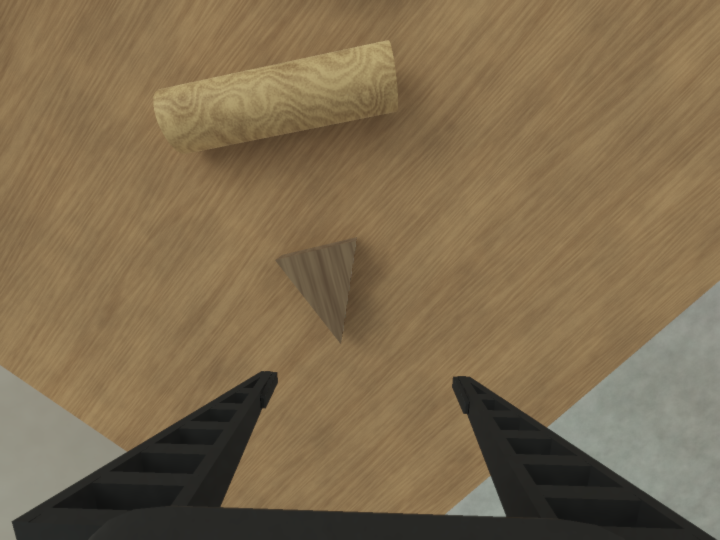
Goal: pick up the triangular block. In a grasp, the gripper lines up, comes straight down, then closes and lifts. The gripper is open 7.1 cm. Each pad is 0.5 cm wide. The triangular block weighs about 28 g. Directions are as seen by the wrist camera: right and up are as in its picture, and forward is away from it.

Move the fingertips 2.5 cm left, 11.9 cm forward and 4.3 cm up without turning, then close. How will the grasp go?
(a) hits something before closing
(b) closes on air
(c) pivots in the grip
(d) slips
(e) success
e

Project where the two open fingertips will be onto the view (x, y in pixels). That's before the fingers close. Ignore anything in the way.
(283, 271) and (376, 272)

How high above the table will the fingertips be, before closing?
0.6 cm

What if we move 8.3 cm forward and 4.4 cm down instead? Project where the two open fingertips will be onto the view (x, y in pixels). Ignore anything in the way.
(308, 403) and (417, 406)

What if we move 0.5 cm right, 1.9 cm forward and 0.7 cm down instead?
(299, 378) and (452, 382)

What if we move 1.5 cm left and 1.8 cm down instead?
(241, 420) and (414, 425)

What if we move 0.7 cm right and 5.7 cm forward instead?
(313, 345) and (436, 348)
